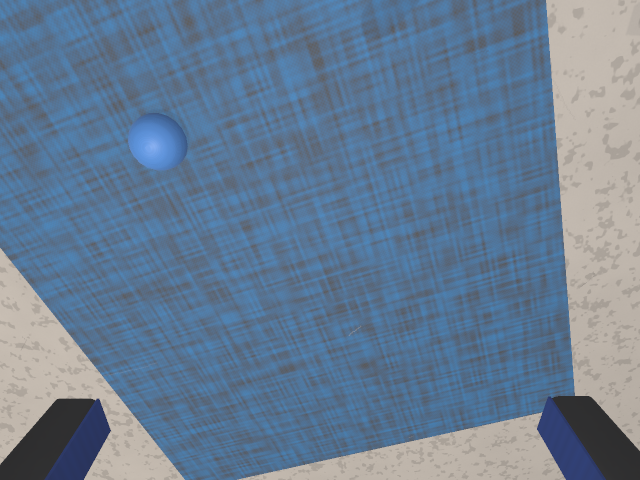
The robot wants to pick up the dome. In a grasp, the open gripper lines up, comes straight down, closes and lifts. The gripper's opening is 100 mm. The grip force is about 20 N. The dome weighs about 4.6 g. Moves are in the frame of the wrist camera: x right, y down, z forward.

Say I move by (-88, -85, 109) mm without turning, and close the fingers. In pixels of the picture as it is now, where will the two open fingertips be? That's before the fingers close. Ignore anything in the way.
(52, 153) and (246, 151)

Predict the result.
The fingers miss it, and close on air.

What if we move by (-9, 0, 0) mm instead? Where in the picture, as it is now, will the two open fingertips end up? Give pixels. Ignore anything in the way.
(65, 416) and (501, 414)
